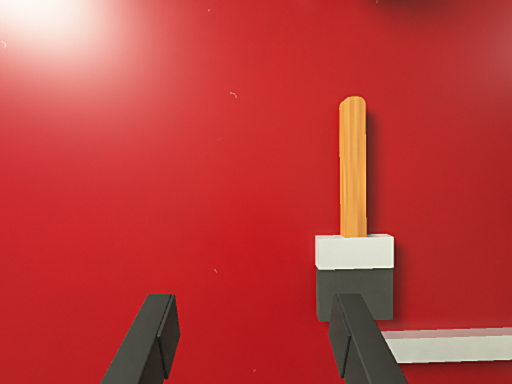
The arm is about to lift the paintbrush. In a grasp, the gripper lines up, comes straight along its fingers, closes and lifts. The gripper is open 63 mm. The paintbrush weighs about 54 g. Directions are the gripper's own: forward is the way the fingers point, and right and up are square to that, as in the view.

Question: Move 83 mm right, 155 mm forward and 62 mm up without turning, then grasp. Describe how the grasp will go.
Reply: It's held firmly, and lifts cleanly.
